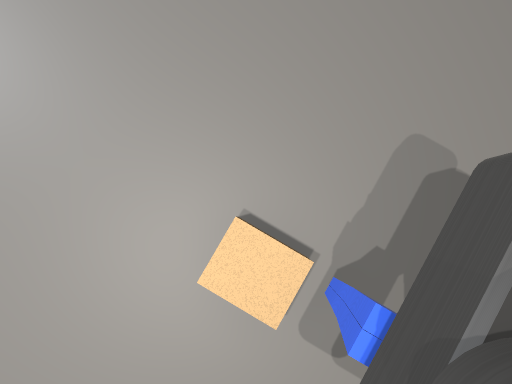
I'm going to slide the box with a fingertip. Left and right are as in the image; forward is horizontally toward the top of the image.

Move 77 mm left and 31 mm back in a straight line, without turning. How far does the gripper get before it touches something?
About 28 mm
